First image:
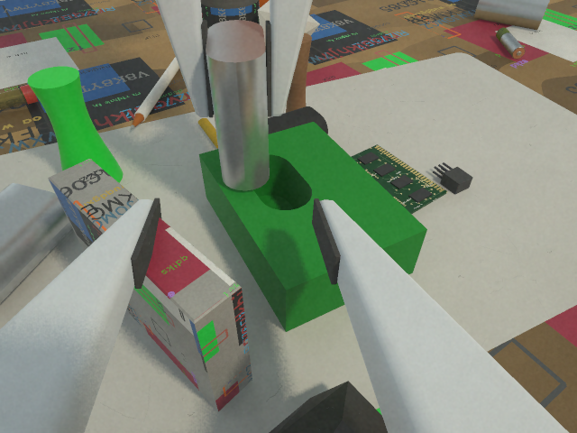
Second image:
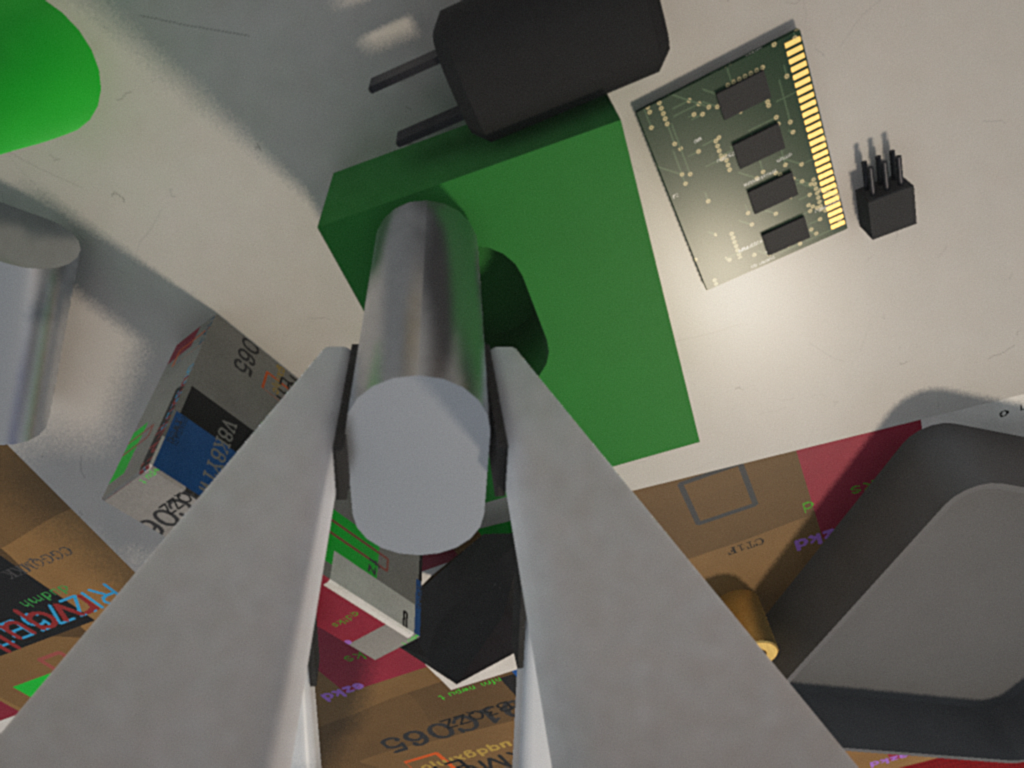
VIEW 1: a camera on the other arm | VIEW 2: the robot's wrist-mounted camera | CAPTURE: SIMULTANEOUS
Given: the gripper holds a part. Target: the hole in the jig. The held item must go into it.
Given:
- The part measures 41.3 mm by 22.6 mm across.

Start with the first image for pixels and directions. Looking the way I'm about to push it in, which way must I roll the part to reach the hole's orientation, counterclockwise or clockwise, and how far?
Counterclockwise, 23°.
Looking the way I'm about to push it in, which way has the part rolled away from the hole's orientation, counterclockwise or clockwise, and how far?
Clockwise, 23°.
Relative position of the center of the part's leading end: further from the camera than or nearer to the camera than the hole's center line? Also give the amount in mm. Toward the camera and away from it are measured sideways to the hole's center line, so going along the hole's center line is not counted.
11.8 mm further
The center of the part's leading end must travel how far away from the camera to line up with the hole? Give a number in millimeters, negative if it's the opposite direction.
-11.8
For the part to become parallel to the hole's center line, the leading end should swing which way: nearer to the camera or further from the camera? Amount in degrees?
0°
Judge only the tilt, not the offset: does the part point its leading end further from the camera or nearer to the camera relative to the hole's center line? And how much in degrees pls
0°
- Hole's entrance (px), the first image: [276, 180]
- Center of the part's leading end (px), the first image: [245, 163]
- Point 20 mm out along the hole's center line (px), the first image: [275, 145]
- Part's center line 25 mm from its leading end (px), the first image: [242, 118]
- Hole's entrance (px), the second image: [486, 324]
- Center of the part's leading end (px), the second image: [426, 285]
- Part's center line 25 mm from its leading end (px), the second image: [424, 348]
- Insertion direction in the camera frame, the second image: [-0.07, -0.62, 0.78]
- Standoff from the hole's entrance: 2.1 mm
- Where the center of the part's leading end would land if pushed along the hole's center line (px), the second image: [427, 280]
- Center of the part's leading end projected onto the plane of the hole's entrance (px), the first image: [245, 166]
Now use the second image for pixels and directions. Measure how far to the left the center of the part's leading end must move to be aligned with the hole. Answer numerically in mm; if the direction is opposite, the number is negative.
-13.8
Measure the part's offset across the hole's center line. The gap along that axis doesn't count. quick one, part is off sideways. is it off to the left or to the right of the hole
to the left
